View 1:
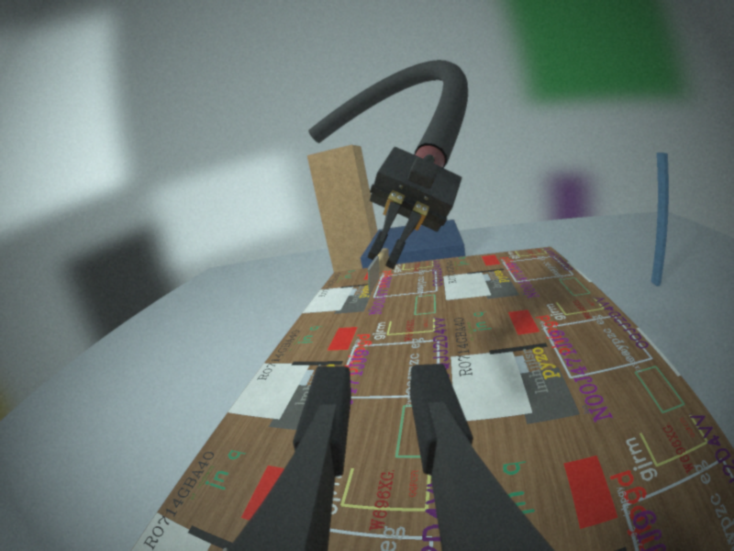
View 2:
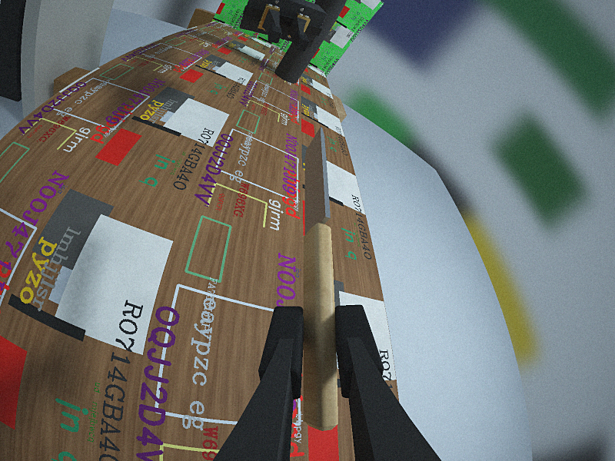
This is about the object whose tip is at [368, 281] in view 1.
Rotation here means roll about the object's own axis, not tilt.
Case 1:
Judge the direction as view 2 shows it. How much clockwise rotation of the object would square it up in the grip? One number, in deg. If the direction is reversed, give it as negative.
-26.1
